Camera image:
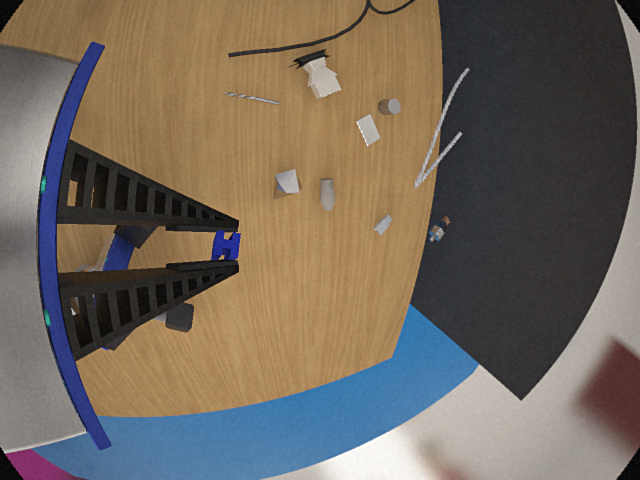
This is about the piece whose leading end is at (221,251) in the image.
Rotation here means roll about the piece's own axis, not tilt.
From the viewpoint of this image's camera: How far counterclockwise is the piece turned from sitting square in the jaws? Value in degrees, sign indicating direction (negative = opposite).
-9
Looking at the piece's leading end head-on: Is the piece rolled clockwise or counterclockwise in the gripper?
counterclockwise
